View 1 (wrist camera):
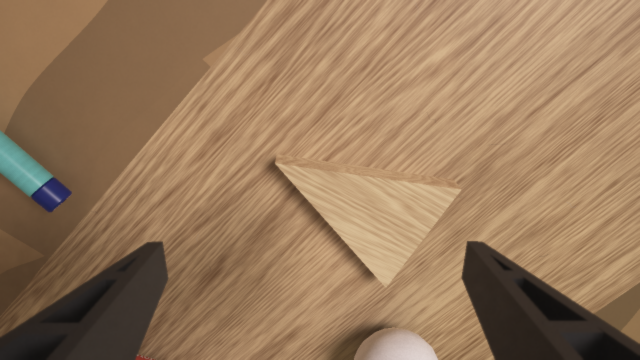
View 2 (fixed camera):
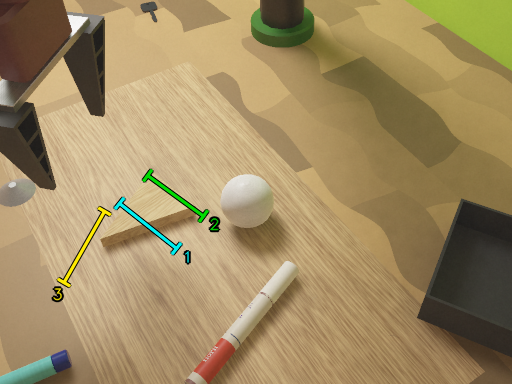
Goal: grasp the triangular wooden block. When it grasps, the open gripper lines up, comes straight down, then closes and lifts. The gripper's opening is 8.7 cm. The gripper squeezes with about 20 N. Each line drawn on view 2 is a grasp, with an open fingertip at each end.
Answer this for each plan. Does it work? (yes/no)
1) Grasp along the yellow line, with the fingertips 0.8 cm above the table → no
